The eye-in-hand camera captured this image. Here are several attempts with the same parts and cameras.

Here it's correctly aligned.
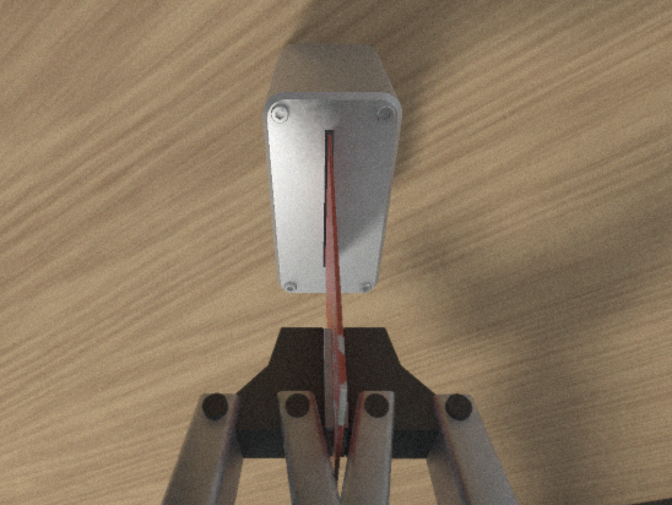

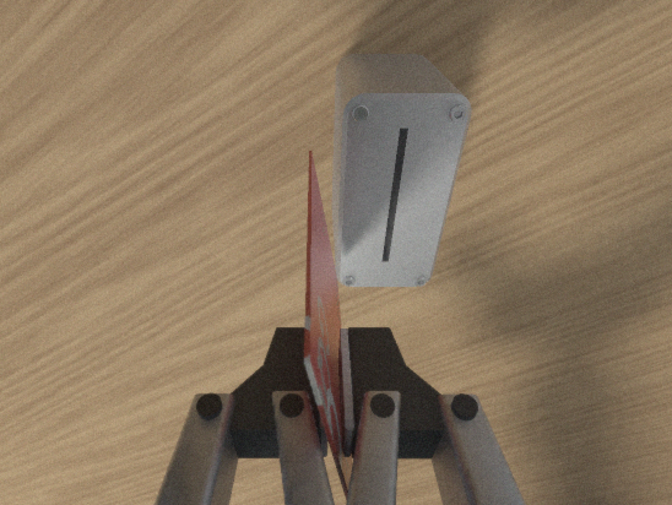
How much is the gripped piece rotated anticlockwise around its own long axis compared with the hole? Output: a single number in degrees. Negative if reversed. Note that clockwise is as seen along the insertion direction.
10.6
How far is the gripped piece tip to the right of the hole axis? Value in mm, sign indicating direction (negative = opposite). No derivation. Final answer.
-25.7
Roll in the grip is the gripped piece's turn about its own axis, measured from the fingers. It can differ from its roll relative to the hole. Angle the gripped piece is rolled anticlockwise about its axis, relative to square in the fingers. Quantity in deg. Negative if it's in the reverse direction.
10.6
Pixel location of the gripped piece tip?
(324, 223)

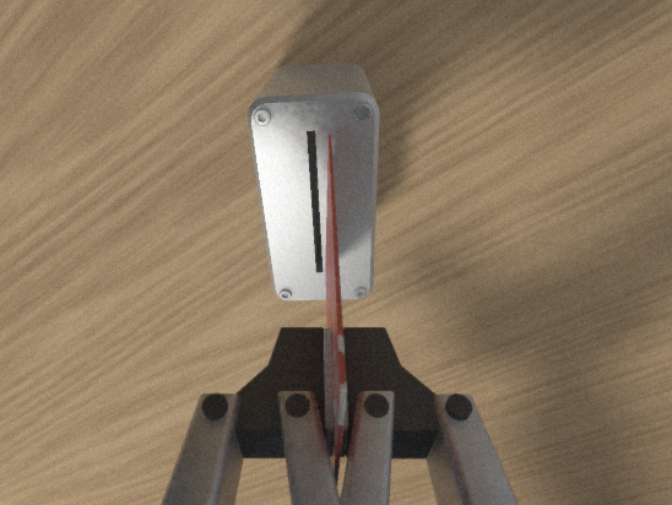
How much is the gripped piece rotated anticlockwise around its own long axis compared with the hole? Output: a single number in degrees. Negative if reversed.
-3.2
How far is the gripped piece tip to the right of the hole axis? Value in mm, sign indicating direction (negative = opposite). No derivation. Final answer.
4.3
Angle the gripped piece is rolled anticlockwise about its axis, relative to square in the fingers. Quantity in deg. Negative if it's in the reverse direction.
0.0
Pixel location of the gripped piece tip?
(327, 208)

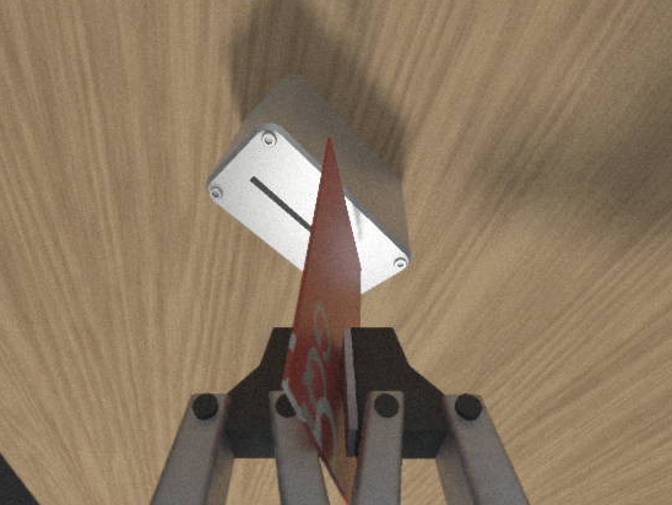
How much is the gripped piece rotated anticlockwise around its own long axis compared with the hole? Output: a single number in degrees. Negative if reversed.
-30.7
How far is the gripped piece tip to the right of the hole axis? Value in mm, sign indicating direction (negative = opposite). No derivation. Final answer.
13.9
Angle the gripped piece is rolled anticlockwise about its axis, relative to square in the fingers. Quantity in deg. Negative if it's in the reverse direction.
14.3
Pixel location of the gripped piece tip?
(346, 210)

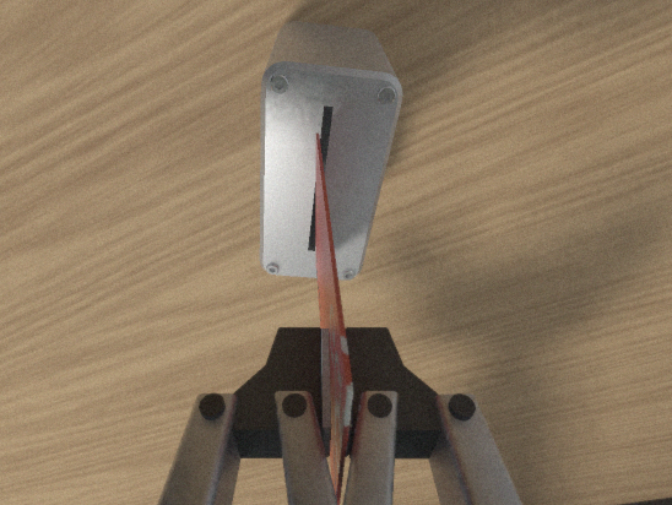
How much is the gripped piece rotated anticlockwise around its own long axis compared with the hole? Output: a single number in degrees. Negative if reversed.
5.7
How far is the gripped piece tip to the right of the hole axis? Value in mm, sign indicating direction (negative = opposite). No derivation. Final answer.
-0.6
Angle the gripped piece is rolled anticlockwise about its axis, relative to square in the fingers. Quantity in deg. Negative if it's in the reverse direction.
0.0
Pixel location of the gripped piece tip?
(317, 208)

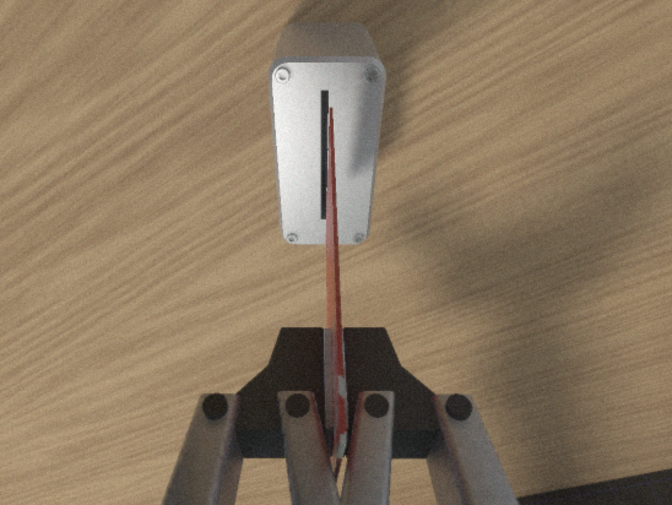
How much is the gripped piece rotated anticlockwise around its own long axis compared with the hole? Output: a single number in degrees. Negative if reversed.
-0.2
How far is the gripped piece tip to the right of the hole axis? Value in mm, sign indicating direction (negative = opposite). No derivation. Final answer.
1.4
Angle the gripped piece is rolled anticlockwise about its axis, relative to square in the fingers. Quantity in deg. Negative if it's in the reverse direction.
0.0
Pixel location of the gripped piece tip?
(328, 183)

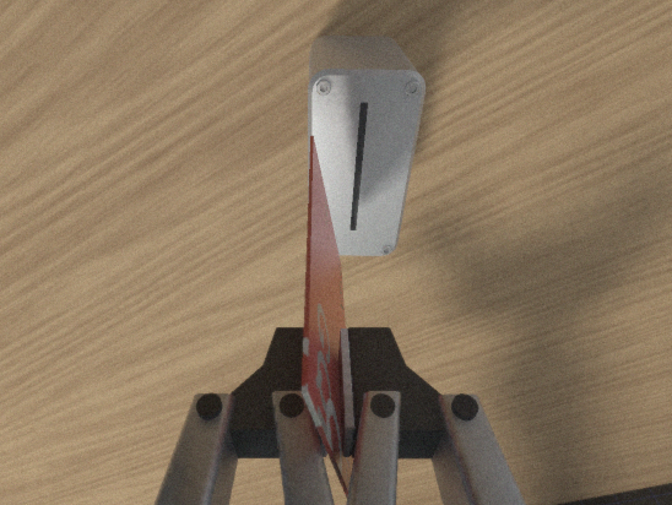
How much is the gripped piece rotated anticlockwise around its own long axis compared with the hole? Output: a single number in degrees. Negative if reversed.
12.2
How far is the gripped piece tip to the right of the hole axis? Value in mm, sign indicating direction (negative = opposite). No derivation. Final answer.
-12.6
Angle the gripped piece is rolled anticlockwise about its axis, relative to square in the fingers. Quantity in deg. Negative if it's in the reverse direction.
11.5
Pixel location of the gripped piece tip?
(327, 208)

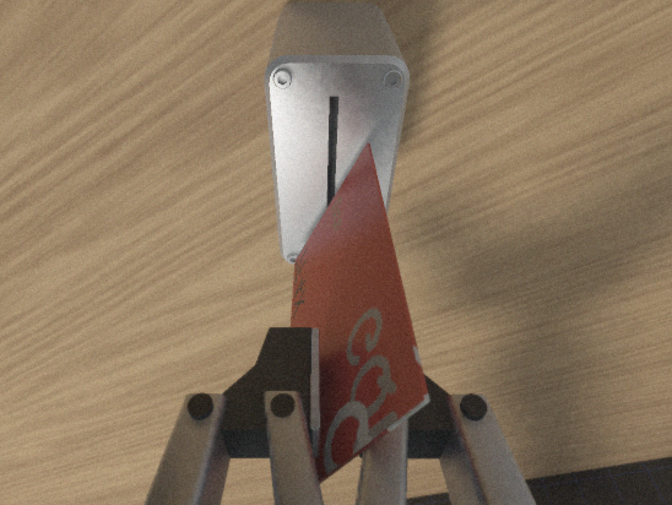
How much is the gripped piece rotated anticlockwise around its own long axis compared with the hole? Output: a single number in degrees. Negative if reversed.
-26.5
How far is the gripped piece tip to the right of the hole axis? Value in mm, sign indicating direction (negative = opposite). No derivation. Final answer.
-1.6
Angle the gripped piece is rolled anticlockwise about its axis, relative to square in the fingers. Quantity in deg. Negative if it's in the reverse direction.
-26.5
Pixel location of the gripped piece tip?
(328, 208)
